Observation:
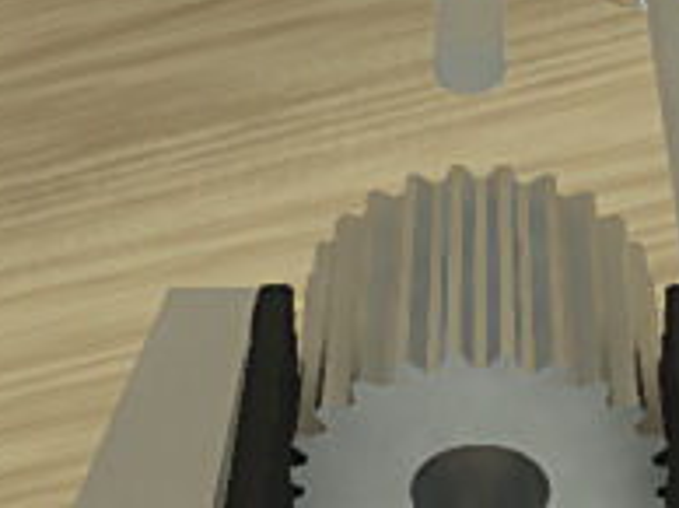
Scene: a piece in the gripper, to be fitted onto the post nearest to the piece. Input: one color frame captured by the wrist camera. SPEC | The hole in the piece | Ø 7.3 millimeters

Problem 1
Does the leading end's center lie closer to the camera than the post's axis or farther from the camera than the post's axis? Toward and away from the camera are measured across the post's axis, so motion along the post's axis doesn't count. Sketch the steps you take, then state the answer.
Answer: Leading end at (480, 295), post at (469, 73)
Gap along the axis ≈ 18.6 mm
Pushed straight on, it lands at (480, 79)
Its miss has a component of 6.9 px farther from the camera
Scale that way ≈ 11.27 px/mm
Offset = 6.9 / 11.27 = 0.6 mm
Answer: farther

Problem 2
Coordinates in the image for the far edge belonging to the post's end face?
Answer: (469, 94)

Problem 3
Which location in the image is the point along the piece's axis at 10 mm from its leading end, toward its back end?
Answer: (480, 445)

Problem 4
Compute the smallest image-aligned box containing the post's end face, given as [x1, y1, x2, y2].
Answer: [441, 50, 497, 94]

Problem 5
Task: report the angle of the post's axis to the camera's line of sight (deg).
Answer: 41

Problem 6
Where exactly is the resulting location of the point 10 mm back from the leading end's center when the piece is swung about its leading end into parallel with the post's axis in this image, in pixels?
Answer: (480, 445)

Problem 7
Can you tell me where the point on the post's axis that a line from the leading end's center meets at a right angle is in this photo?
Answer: (467, 287)
